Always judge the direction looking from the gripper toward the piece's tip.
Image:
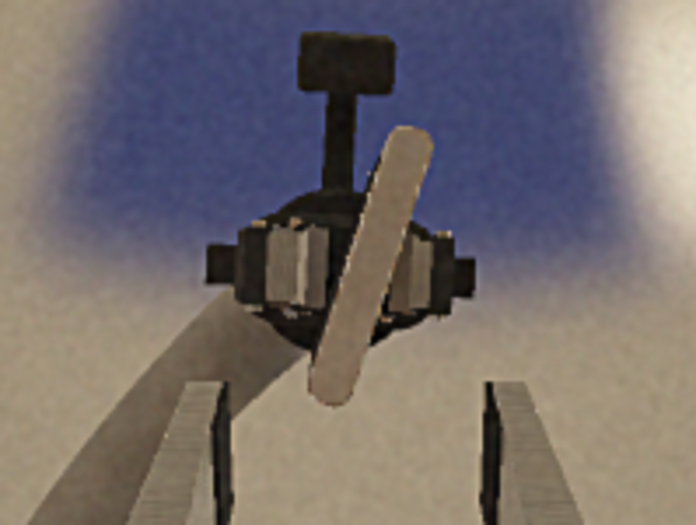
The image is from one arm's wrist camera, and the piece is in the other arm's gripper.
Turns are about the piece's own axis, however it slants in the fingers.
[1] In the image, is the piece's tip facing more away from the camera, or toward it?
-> toward

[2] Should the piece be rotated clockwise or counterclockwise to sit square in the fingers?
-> clockwise
